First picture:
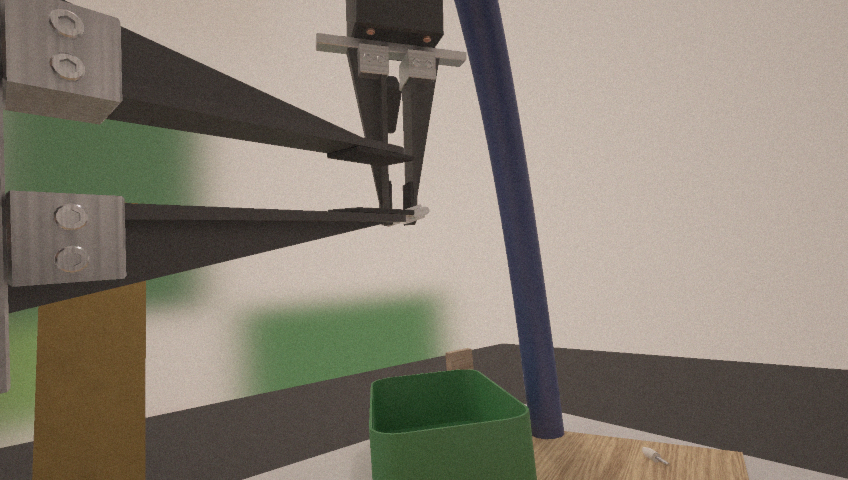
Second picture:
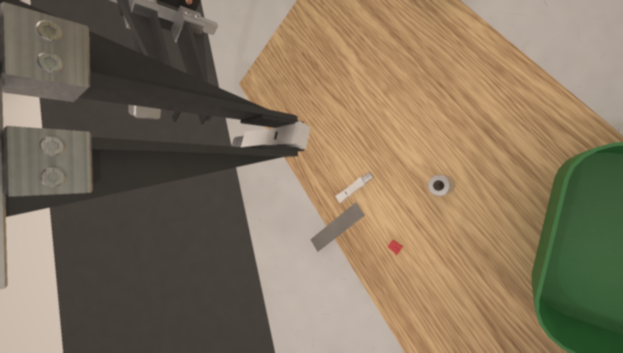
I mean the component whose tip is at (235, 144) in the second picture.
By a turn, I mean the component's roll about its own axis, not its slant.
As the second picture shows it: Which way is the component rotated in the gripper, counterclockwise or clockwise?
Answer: Clockwise
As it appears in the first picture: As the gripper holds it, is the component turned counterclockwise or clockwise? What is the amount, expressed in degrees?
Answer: 17 deg counterclockwise
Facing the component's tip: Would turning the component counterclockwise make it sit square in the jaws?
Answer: No
